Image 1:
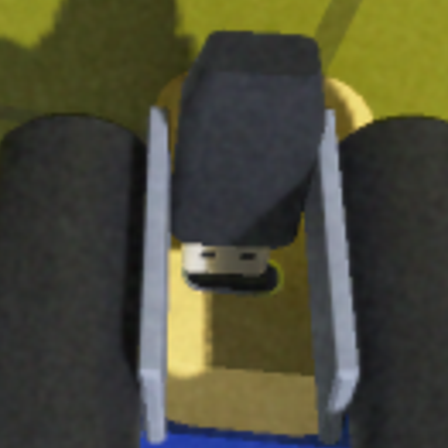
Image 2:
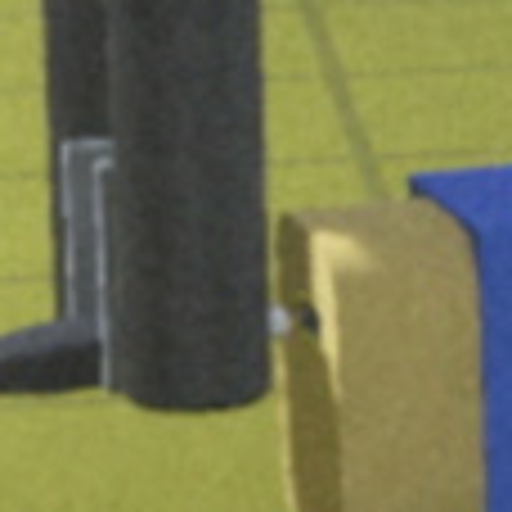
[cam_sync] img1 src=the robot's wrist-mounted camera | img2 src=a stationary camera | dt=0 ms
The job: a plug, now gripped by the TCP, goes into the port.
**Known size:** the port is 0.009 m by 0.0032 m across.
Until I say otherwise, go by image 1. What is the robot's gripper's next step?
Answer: Tilt the plug's back end 3° left and 4° closer to the camera, pivoting on its leading end. Turn it 4° clockwise, as seen from its back end. Move the plug 1 mm right and 1 mm farther from the camera. Then slide it straight in.
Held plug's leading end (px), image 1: [224, 263]
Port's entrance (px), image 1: [232, 274]
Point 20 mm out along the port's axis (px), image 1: [244, 160]
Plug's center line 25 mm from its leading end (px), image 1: [256, 90]
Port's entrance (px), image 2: [311, 319]
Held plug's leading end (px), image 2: [283, 319]
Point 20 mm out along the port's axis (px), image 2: [113, 340]
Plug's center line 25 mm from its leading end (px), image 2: [32, 361]
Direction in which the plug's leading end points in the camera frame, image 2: [0.95, -0.16, 0.27]
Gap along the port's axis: 3 mm
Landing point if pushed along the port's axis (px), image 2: [313, 316]
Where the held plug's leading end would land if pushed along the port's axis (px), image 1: [222, 278]
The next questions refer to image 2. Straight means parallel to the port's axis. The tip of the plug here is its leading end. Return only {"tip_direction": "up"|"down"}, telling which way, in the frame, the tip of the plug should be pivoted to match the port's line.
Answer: {"tip_direction": "down"}
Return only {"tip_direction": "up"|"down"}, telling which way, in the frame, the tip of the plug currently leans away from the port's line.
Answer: {"tip_direction": "up"}
